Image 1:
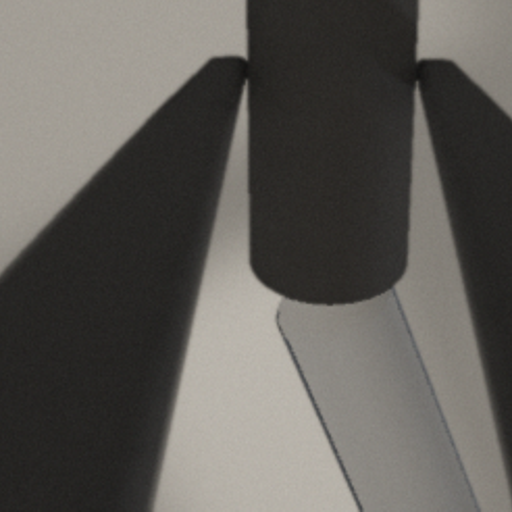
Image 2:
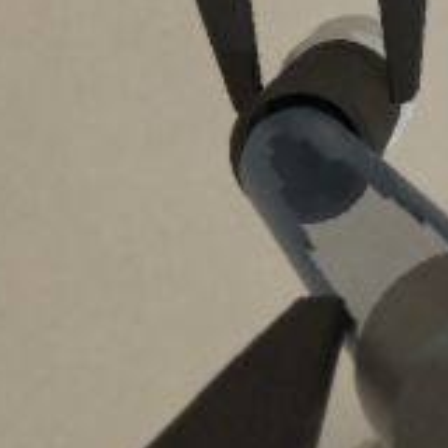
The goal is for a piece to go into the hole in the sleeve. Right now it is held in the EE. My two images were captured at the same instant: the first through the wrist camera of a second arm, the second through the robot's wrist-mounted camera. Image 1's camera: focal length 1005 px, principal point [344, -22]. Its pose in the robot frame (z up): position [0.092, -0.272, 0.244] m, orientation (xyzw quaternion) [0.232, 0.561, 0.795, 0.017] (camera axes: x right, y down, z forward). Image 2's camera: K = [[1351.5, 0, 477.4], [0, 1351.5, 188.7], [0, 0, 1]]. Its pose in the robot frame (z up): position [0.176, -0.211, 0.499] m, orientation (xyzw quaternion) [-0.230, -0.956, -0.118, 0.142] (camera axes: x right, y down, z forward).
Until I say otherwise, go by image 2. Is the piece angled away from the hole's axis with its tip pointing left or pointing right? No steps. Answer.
left
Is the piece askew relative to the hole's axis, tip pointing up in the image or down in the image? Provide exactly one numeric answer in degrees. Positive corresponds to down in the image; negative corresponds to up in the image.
+1
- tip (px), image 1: [331, 293]
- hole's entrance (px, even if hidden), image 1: [328, 256]
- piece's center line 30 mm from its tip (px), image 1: [399, 458]
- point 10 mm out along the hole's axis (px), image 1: [327, 320]
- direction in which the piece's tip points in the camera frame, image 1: [-0.32, -0.89, -0.33]
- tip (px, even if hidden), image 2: [298, 164]
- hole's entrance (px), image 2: [302, 153]
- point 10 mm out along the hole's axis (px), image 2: [289, 170]
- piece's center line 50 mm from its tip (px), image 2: [386, 266]
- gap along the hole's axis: 6.0 mm
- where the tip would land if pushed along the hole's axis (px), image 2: [305, 155]
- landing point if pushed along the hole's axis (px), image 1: [331, 255]
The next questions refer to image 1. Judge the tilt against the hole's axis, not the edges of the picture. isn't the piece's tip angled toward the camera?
yes
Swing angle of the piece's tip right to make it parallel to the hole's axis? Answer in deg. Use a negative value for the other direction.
+20
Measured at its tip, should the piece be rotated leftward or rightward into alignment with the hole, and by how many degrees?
Rightward, 20°
